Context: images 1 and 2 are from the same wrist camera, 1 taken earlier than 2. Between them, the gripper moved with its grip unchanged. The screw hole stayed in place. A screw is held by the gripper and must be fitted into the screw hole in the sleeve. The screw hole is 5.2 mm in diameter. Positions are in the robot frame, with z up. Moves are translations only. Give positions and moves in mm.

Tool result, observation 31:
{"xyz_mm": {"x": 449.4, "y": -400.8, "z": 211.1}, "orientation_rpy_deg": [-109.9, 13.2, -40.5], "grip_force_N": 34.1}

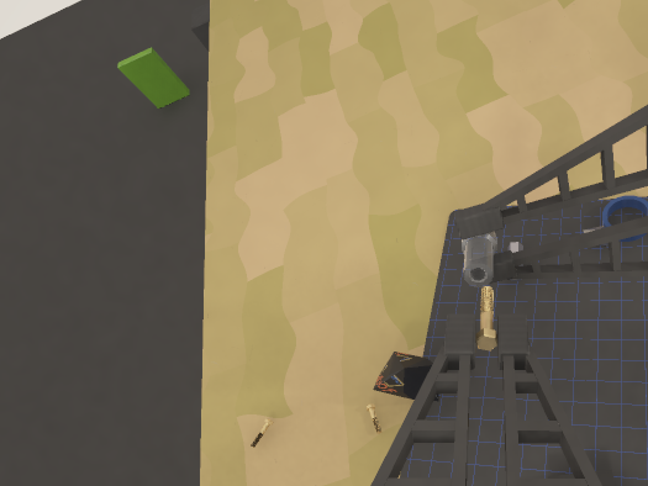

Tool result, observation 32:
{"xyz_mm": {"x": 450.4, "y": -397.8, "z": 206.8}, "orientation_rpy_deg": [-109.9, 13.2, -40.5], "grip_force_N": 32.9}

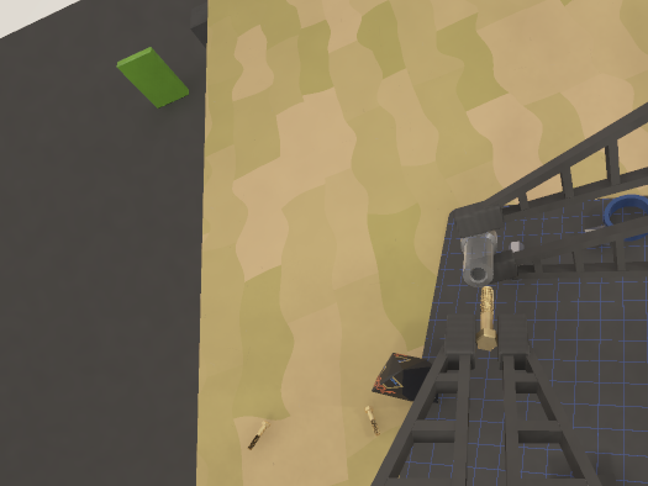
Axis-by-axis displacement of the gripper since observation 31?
{"x": 1.0, "y": 3.0, "z": -4.3}
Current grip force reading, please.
32.9 N
